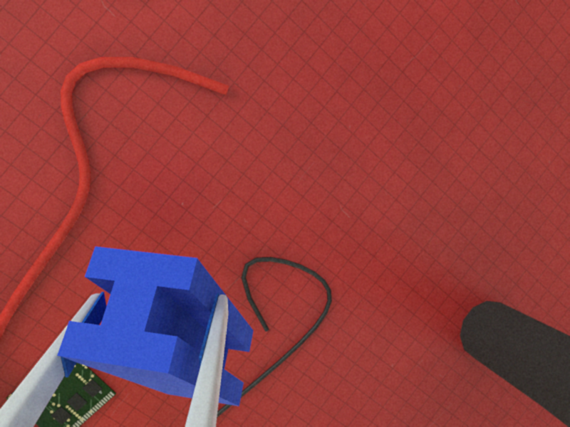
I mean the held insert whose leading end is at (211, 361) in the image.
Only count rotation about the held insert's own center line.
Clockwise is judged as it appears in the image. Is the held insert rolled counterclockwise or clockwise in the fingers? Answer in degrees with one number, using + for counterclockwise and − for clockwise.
-8
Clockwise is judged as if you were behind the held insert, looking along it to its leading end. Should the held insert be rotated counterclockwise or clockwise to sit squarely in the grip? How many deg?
8° counterclockwise
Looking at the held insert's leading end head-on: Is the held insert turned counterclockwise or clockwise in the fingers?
Counterclockwise
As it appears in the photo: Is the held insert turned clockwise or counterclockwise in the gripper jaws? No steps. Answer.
Clockwise
